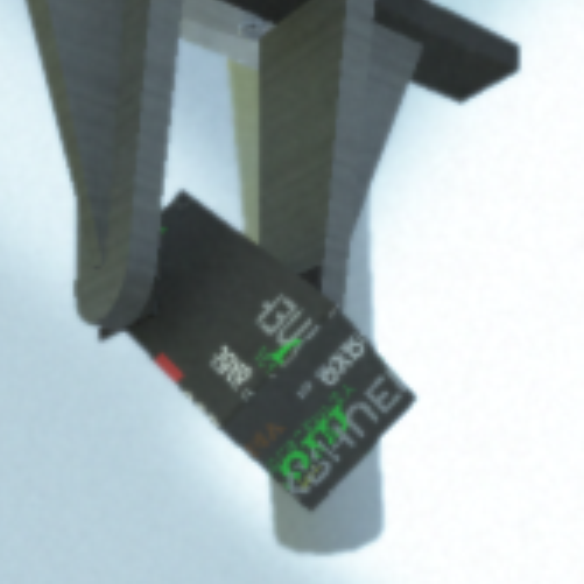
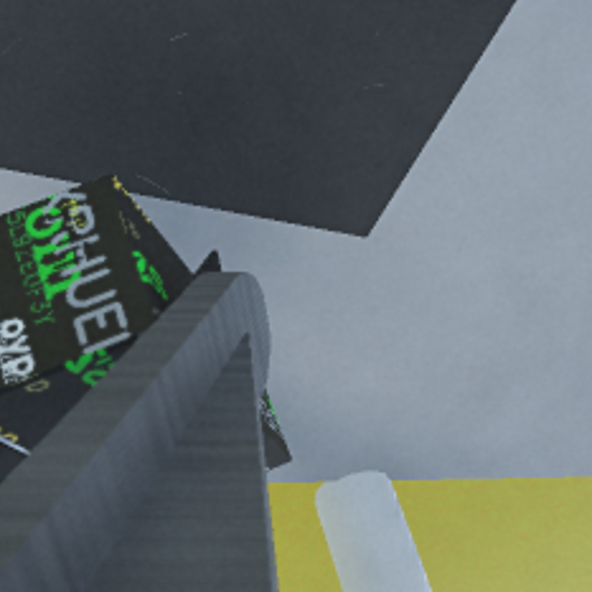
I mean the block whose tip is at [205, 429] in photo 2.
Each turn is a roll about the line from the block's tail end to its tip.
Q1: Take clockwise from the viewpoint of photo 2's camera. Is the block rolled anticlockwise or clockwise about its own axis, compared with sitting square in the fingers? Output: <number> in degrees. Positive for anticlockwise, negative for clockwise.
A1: 25
